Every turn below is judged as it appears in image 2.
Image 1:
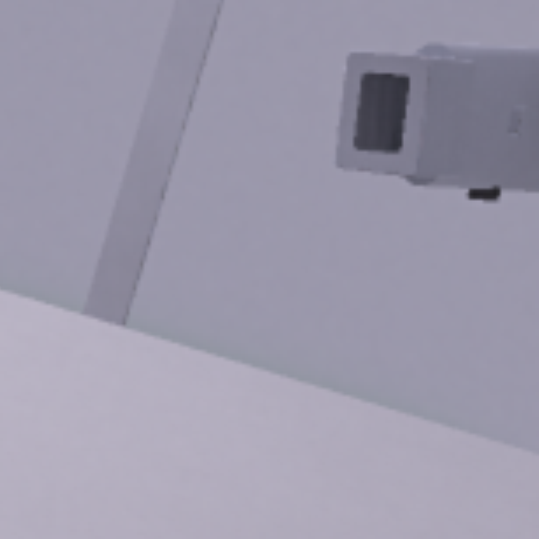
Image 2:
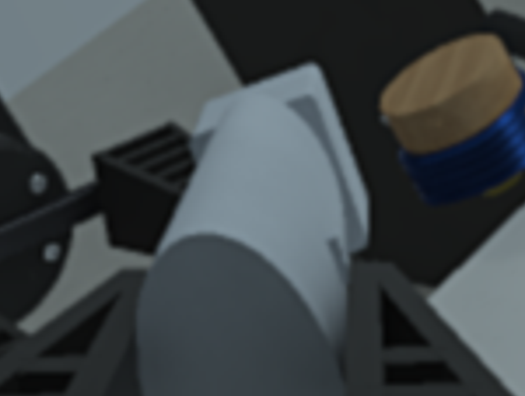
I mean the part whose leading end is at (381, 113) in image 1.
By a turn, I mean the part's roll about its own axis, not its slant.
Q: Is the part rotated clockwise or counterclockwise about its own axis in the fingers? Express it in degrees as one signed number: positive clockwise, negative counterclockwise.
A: -19

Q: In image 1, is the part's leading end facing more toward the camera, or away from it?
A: Toward
